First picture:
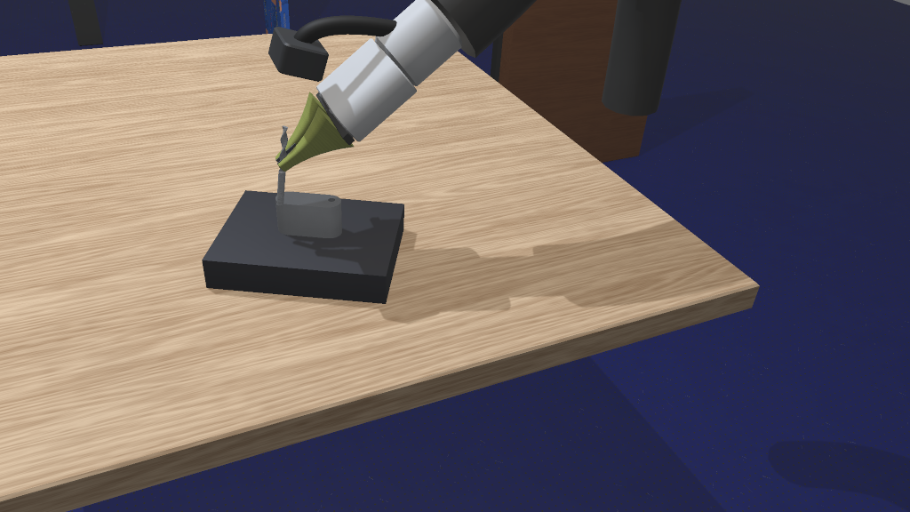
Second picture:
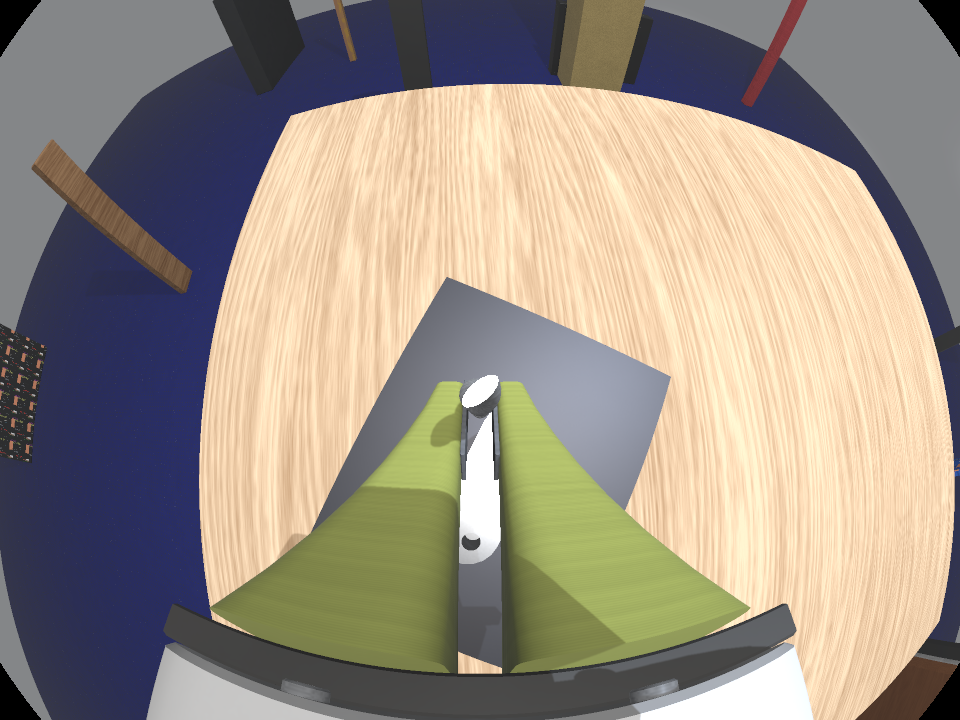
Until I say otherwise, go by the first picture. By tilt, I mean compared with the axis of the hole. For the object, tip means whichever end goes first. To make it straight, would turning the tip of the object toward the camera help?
No
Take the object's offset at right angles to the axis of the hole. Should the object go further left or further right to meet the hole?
right
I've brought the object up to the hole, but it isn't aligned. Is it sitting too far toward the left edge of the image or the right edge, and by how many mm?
The left edge, 44.1 mm
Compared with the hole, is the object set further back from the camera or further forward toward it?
Further forward
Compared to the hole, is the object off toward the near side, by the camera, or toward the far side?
Toward the near side, 5.0 mm.
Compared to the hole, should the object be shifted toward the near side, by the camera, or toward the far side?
Toward the far side, 5.0 mm.
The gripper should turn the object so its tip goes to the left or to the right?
So the tip goes to the right.
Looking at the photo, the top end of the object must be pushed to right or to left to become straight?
left
